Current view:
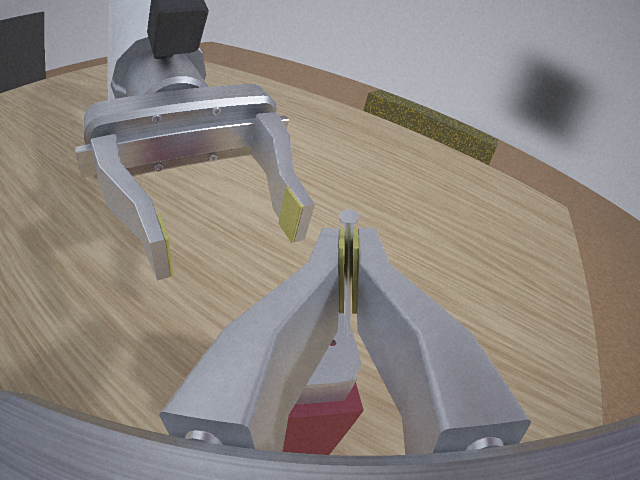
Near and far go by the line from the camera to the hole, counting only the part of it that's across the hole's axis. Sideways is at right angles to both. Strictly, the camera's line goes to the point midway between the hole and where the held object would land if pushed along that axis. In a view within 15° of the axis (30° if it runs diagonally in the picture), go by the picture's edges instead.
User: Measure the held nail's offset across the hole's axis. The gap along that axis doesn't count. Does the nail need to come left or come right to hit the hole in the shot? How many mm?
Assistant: Left, 5.2 mm

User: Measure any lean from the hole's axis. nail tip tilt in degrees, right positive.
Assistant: 11

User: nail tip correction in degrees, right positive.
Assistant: -11

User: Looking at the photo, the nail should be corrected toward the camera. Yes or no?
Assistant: No

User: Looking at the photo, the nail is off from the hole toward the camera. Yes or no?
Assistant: Yes

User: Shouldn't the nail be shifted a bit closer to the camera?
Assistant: No

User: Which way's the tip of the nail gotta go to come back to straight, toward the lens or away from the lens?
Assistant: Toward

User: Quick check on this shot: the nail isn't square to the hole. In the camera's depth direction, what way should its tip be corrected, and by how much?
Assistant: Toward the camera, 13°

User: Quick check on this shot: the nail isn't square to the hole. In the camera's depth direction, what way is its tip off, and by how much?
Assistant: Away from the camera, 13°
